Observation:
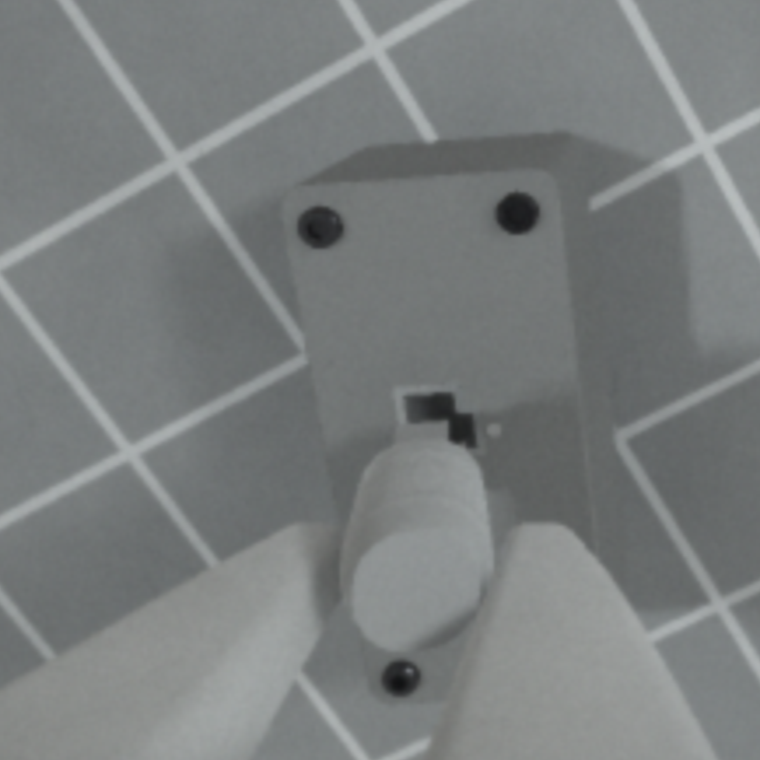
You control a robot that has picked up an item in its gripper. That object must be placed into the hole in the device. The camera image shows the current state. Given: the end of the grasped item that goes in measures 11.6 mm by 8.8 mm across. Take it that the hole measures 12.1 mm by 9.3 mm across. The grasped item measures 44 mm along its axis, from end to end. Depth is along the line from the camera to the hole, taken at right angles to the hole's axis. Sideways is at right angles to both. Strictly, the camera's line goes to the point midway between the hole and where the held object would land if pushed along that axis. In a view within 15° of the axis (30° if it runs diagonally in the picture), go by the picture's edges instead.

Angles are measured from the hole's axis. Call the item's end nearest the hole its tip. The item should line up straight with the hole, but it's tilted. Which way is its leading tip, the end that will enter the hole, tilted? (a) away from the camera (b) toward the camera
a
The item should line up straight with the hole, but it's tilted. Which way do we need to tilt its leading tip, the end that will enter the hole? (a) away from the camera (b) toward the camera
b
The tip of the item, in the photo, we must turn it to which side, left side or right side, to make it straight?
right
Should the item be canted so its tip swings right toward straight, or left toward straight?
Right
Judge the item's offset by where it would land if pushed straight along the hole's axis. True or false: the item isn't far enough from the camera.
False
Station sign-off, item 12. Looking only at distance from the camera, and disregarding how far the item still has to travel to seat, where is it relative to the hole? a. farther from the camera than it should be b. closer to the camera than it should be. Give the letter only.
a
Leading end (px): [424, 465]
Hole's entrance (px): [434, 433]
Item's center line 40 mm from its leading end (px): [417, 574]
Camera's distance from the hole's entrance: 14.9 cm
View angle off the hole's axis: 30°
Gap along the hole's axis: 6.1 mm
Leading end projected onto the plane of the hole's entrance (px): [435, 444]
